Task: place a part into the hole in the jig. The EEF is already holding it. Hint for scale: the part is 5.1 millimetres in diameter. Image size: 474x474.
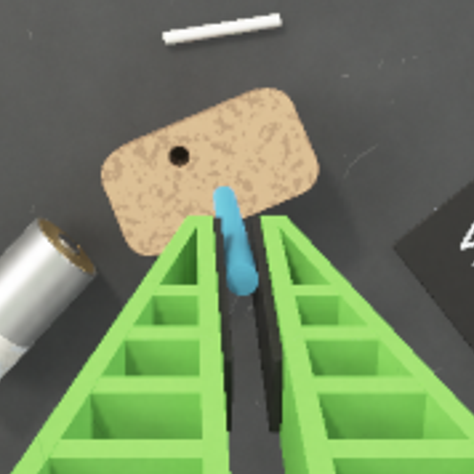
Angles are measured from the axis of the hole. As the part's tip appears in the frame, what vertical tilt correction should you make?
Tip tilted down
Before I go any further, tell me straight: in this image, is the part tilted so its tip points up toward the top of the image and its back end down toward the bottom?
Yes
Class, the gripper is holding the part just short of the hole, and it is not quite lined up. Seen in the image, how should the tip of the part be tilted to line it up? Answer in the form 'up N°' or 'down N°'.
down 5.0°
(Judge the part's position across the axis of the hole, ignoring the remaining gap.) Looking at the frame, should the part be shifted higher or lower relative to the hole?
Higher
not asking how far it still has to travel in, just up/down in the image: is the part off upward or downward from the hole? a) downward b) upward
a
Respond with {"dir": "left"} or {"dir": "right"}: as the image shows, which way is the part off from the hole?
{"dir": "right"}
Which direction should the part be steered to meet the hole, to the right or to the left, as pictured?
It should be steered to the left.
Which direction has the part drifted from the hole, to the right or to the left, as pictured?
It has drifted to the right.
